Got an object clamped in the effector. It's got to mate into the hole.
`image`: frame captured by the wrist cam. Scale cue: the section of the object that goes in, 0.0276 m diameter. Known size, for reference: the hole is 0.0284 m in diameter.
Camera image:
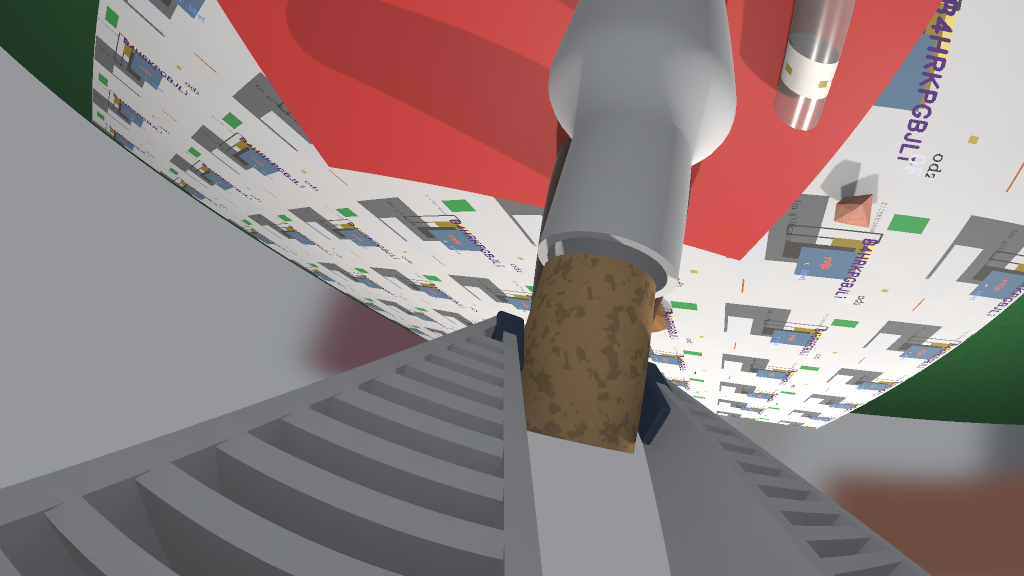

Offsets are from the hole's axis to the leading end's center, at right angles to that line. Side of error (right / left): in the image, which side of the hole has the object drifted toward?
Left

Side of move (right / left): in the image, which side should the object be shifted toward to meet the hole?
Right

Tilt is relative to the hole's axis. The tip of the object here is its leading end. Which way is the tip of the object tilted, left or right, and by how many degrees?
Left, 2.6 degrees

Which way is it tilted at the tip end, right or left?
left

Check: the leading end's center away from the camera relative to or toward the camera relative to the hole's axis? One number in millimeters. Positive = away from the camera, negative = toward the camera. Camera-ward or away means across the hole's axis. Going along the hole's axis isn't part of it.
-1
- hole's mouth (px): (606, 270)
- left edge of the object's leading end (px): (543, 269)
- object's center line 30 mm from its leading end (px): (570, 413)
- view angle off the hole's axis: 65.4°
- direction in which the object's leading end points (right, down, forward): [0.25, -0.91, 0.32]
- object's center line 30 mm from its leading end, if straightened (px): (563, 411)
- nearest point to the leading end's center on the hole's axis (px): (603, 282)
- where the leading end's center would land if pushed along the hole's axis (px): (602, 268)
